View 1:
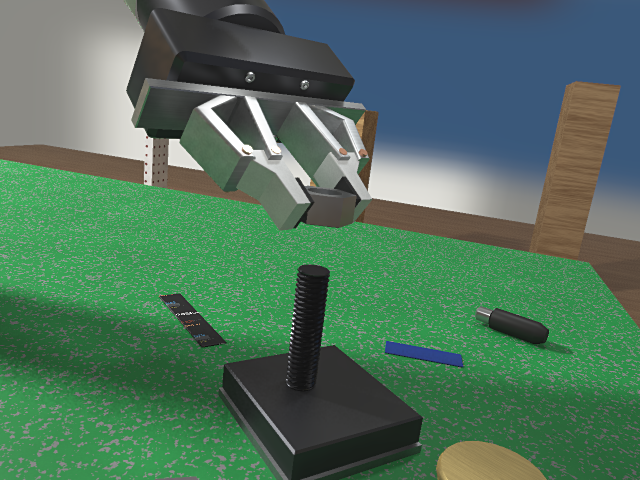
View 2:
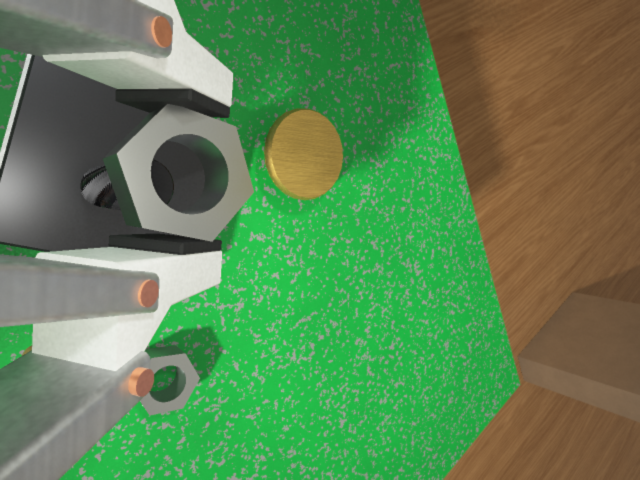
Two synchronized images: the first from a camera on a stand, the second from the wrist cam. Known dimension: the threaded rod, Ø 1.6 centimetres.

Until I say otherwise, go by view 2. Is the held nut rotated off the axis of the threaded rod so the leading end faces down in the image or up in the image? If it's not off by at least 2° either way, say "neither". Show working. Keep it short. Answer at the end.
Leading end at (170, 177)
10 mm back along its center line: (185, 175)
If it were straight, that would be at (185, 176)
The difference has a component of 1.1 px up in the image
At about 4.73 px/mm, that's 1.1 / 4.73 = 0.2 mm
Its rear end leans asin(0.2 / 10) = 1° that way, so its leading end points down in the image
Final answer: neither

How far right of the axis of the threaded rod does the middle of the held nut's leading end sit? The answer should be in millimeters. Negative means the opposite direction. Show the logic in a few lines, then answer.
Leading end at (170, 177), threaded rod at (146, 185)
Gap along the axis ≈ 23.6 mm
Pushed straight on, it lands at (143, 179)
Its miss has a component of 3.0 px left
Scale that way ≈ 3.78 px/mm
Offset = 3.0 / 3.78 = 0.8 mm
Final answer: -0.8

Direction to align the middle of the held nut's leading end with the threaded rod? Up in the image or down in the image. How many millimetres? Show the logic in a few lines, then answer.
Leading end at (170, 177), threaded rod at (146, 185)
Gap along the axis ≈ 23.6 mm
Pushed straight on, it lands at (143, 179)
Its miss has a component of 6.9 px up in the image
Scale that way ≈ 3.68 px/mm
Offset = 6.9 / 3.68 = 1.9 mm
Final answer: down, 1.9 mm
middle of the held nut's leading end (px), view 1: (321, 220)
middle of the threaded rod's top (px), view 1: (314, 269)
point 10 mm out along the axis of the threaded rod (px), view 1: (316, 249)
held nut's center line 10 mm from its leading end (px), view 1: (324, 199)
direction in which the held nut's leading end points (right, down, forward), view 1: [-0.13, 0.96, 0.24]
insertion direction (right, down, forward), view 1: [-0.11, 0.96, 0.25]
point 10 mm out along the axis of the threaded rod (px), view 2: (157, 185)
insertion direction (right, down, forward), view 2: [-0.58, -0.09, 0.81]
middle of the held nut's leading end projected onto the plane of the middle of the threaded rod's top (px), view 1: (315, 268)
